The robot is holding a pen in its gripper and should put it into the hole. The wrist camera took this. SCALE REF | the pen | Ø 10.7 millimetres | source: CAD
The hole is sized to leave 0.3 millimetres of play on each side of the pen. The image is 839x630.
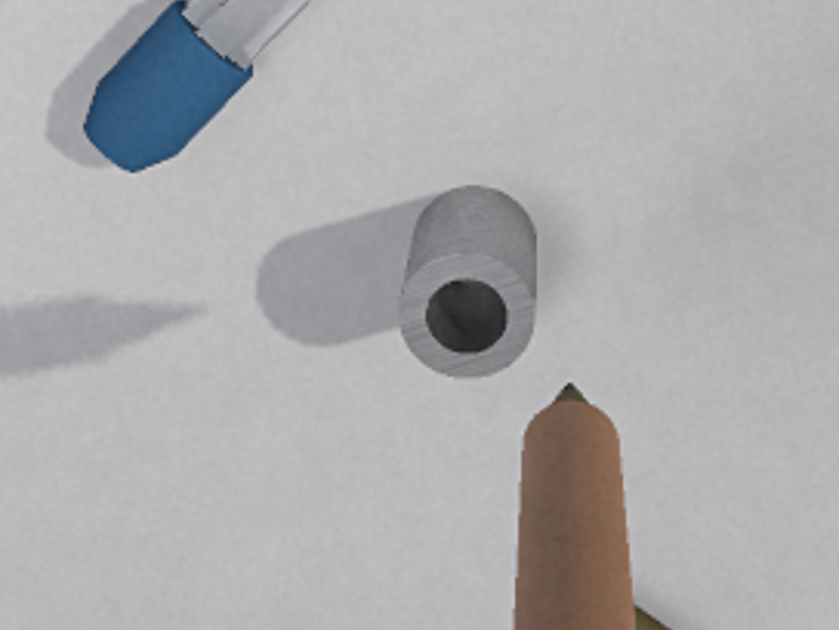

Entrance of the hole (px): (466, 316)
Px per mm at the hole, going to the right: 7.2
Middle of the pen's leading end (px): (569, 387)
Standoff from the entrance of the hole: 36 mm
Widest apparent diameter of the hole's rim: 82 px
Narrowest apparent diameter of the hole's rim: 75 px
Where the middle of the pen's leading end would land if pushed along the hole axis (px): (568, 274)
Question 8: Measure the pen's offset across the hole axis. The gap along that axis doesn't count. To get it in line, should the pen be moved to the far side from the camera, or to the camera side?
To the far side from the camera, 7 mm.
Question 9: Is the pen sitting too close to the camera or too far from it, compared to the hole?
Too close
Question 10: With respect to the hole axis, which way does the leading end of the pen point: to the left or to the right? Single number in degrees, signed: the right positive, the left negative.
0
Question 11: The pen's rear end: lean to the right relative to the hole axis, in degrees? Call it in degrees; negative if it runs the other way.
0
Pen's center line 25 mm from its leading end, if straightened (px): (571, 486)
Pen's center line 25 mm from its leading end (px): (571, 464)
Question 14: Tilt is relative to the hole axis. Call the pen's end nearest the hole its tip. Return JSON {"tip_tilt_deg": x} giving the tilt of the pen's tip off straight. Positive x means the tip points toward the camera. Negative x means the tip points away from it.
{"tip_tilt_deg": -6}
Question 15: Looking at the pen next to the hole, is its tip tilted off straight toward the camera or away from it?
Its tip is tilted off away from the camera.
